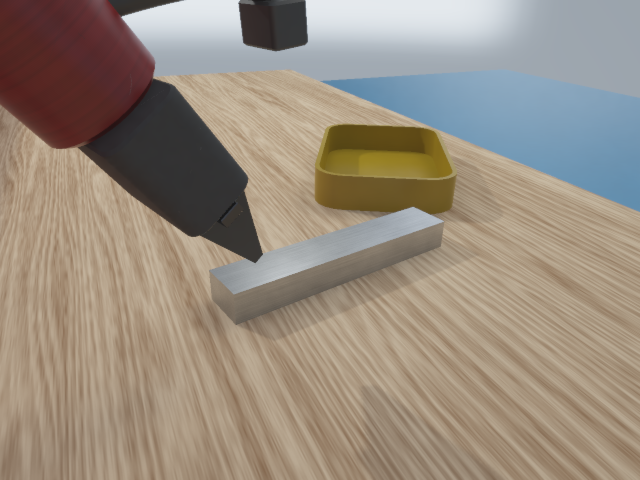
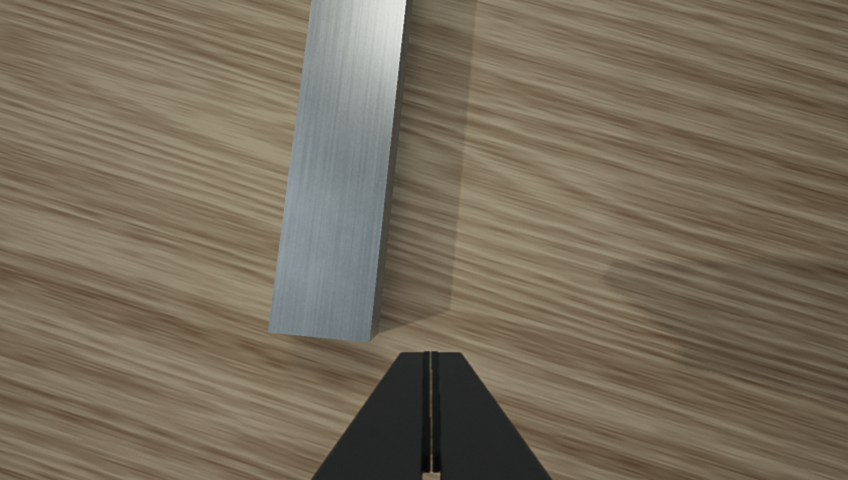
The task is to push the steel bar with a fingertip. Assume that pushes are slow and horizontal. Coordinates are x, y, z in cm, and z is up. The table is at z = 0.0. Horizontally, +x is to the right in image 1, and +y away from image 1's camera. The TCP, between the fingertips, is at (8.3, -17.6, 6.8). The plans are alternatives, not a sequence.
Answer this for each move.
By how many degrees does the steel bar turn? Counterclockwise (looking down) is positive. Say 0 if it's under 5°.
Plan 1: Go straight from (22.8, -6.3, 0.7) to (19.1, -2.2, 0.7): 25
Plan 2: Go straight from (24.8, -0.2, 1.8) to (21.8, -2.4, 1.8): 0
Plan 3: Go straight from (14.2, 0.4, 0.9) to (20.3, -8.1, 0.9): -38
